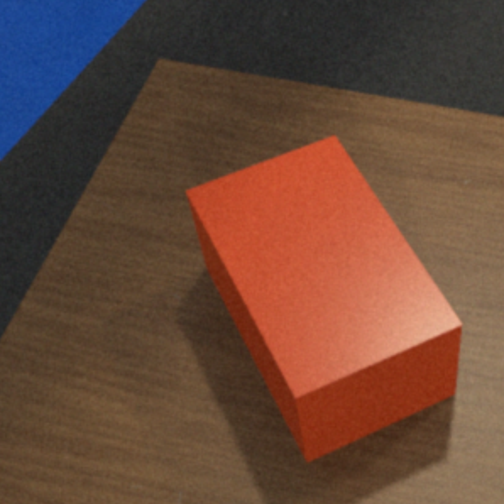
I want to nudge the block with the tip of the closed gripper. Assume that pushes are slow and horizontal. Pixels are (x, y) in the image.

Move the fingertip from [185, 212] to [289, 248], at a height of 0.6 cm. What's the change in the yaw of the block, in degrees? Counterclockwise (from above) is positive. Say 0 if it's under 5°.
-11
